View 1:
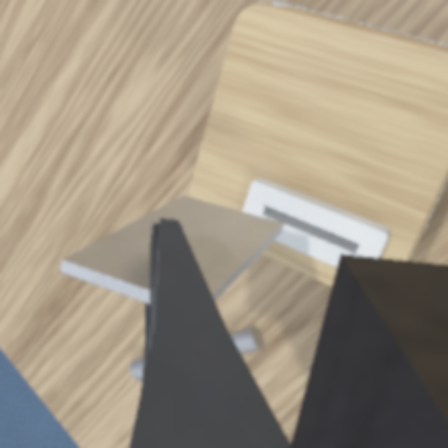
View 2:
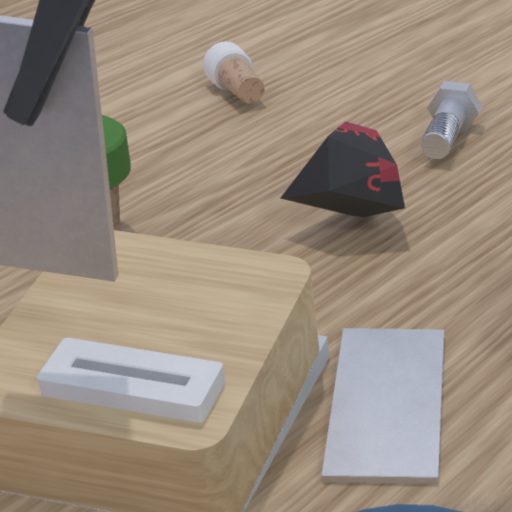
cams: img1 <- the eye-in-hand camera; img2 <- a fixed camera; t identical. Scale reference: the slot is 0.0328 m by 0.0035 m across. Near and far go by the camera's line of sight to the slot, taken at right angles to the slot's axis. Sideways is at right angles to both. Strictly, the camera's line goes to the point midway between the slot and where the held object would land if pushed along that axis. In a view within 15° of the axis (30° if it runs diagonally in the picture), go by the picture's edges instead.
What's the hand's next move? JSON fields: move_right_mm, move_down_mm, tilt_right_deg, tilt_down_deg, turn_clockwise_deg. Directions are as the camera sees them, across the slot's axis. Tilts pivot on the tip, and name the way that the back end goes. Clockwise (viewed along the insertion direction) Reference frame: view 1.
{"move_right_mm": 16.2, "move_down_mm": 9.5, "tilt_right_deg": -5, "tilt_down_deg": 2, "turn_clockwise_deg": 6}
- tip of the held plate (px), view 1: (231, 213)
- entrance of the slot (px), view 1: (308, 229)
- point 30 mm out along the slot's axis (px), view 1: (277, 255)
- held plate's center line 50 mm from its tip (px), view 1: (164, 261)
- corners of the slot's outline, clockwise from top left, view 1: (264, 205), (359, 244), (355, 253), (261, 214)
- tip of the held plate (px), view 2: (55, 270)
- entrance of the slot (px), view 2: (129, 370)
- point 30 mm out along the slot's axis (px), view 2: (108, 282)
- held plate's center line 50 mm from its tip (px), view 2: (31, 99)
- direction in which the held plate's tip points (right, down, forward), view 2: [-0.07, 0.78, 0.62]
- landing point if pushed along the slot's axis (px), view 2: (76, 347)
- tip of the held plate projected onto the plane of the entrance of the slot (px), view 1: (263, 194)
